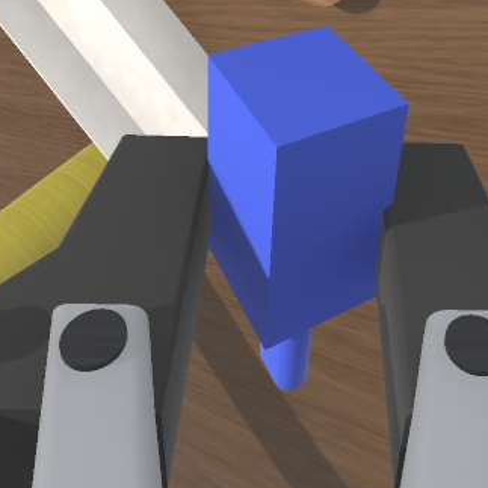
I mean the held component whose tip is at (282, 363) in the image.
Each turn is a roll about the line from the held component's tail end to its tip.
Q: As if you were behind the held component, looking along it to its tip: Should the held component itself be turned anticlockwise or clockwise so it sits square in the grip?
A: clockwise
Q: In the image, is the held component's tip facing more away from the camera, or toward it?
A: away
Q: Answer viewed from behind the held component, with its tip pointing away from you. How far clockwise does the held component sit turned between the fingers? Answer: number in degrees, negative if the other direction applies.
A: -30
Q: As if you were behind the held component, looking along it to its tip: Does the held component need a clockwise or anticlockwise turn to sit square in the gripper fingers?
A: clockwise
